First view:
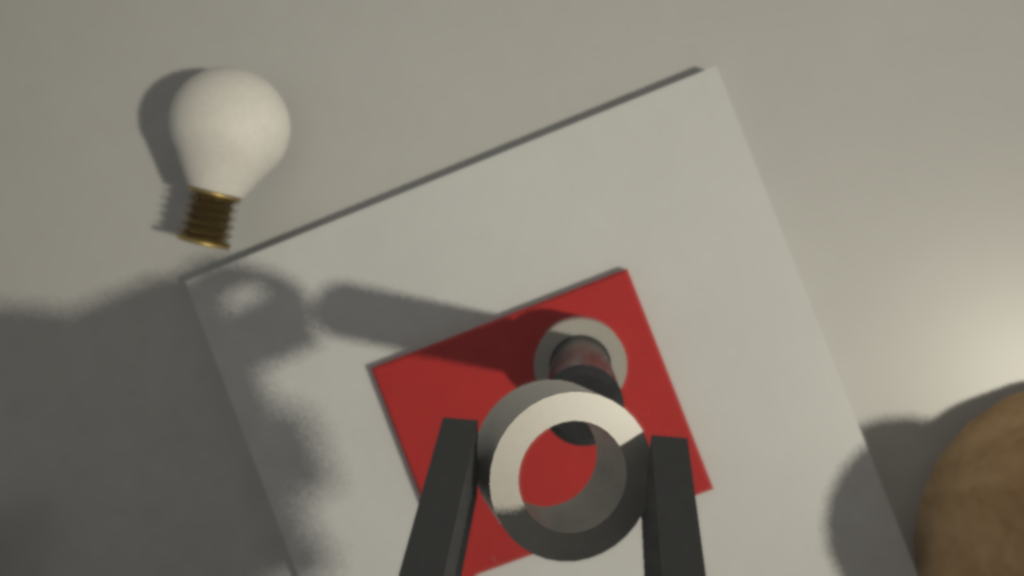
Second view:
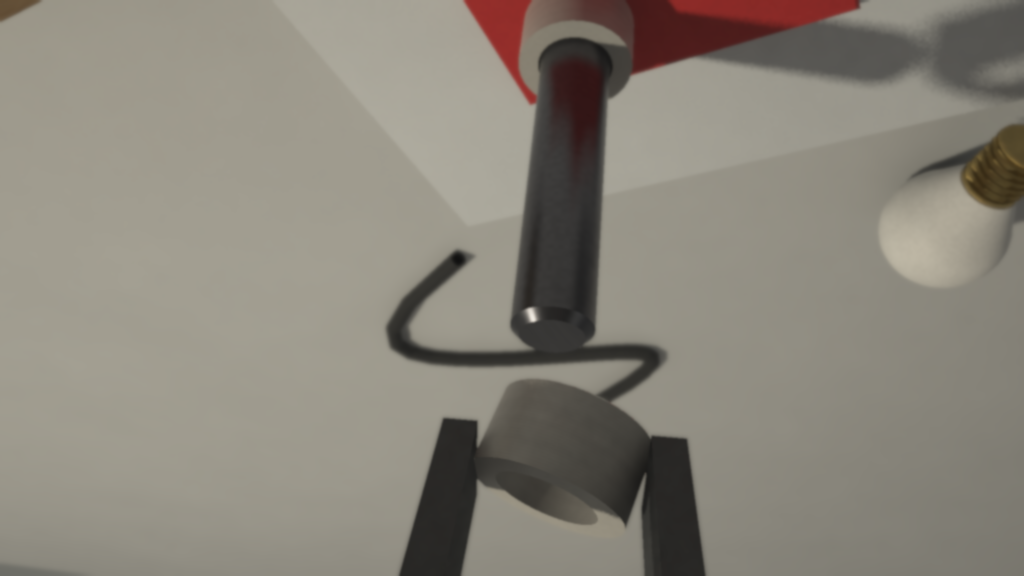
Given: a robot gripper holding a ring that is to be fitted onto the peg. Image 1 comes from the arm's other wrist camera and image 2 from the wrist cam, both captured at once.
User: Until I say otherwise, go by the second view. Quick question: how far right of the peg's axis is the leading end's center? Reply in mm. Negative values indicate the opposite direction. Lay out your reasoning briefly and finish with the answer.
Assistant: Leading end at (578, 420), peg at (551, 336)
Gap along the axis ≈ 13.6 mm
Pushed straight on, it lands at (584, 323)
Its miss has a component of 31.2 px right
Scale that way ≈ 7.52 px/mm
Offset = 31.2 / 7.52 = 4.1 mm
Answer: 4.1
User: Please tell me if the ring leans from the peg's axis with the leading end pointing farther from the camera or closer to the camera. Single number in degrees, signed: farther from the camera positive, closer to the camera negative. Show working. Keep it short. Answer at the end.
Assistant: If it were straight, the ring would be seen about 67° from end-on
It's seen about 69° from end-on
Its back end leans 69 - 67 = 2° farther from the camera, so its leading end points closer to the camera
Answer: -2
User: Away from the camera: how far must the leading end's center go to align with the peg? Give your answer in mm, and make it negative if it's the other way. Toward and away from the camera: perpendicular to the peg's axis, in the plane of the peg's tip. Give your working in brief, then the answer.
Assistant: Leading end at (578, 420), peg at (551, 336)
Gap along the axis ≈ 13.6 mm
Pushed straight on, it lands at (584, 323)
Its miss has a component of 15.8 px closer to the camera
Scale that way ≈ 3.66 px/mm
Offset = 15.8 / 3.66 = 4.3 mm
Answer: 4.3
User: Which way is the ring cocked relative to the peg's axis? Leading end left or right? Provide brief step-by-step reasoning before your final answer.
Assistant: Leading end at (578, 420)
10 mm back along its center line: (547, 495)
If it were straight, that would be at (573, 501)
The difference has a component of 26.1 px left
At about 8.68 px/mm, that's 26.1 / 8.68 = 3.0 mm
Its back end leans asin(3.0 / 10) = 17° that way, so its leading end points right
Answer: right
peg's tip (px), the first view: (582, 406)
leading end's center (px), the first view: (548, 455)
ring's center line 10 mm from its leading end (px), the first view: (572, 475)
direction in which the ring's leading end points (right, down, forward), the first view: [-0.23, -0.02, 0.97]
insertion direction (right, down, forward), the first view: [0.08, -0.02, 1.00]
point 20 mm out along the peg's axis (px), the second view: (539, 479)
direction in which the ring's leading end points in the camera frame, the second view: [0.40, -0.79, 0.47]
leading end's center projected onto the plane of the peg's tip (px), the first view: (551, 434)
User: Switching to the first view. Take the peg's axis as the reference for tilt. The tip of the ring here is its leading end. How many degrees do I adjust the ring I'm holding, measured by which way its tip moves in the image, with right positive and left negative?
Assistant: 18°
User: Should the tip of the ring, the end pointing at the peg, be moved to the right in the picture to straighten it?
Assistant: Yes
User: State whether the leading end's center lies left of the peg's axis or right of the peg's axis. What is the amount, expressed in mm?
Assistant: left, 4.5 mm
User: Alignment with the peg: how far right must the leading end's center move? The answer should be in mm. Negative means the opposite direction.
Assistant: 4.5
